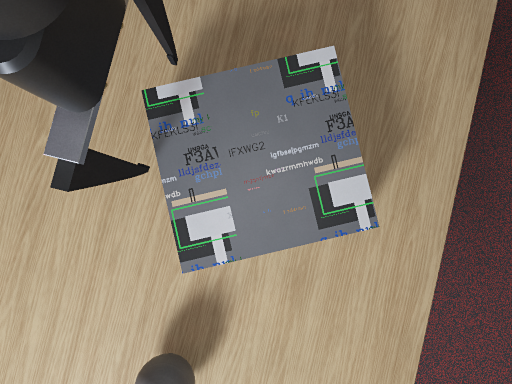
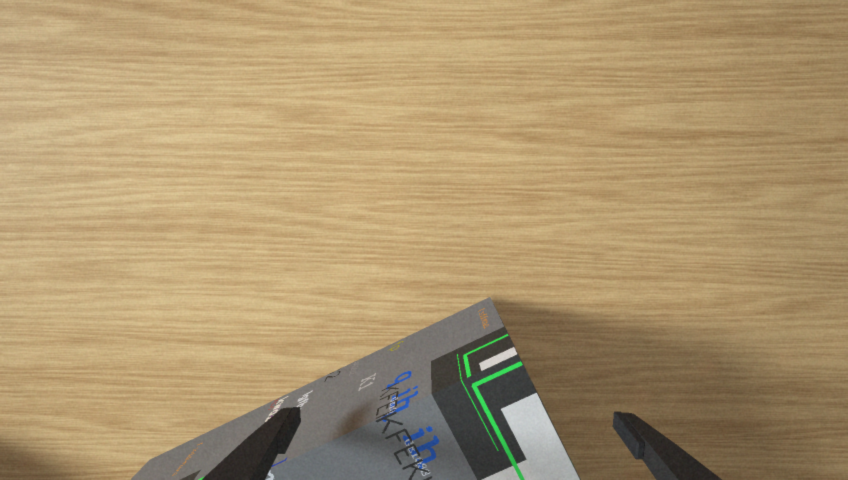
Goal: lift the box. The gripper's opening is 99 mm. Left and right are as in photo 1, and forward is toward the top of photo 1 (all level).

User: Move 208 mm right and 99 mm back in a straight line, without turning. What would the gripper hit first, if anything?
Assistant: The box
